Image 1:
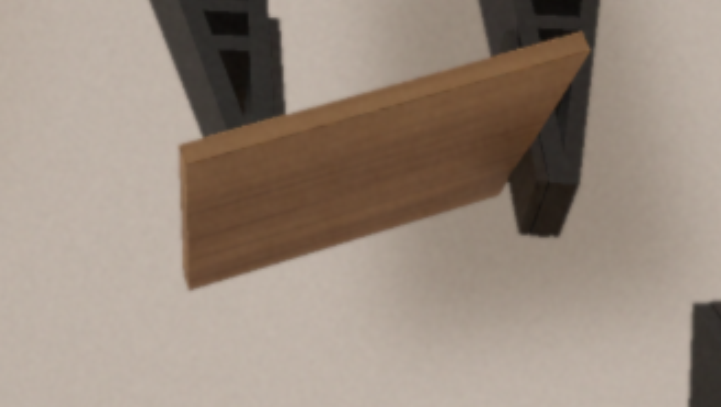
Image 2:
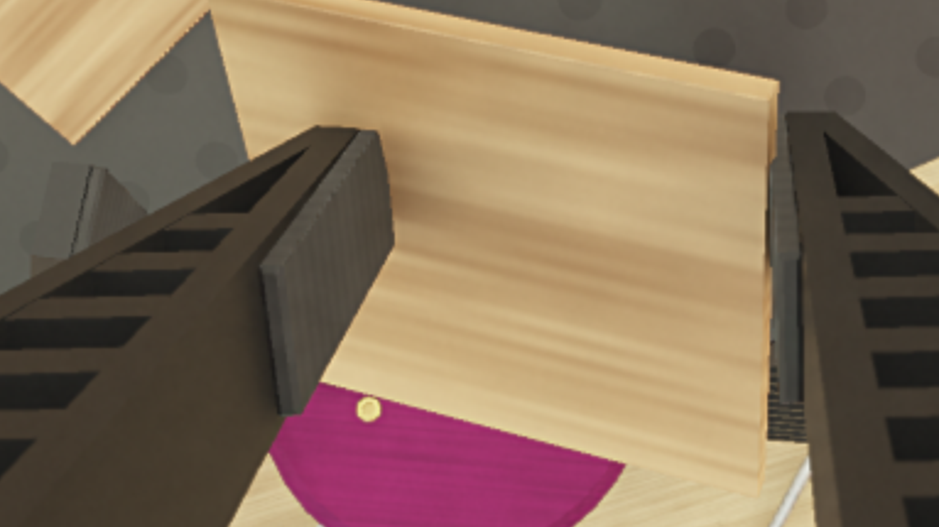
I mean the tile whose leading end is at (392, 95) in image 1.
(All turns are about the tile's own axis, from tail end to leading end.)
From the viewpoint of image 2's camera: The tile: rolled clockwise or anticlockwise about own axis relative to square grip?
clockwise
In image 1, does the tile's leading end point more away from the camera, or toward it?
toward
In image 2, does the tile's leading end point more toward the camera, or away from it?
away
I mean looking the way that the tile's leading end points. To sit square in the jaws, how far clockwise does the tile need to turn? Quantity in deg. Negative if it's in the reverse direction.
-18
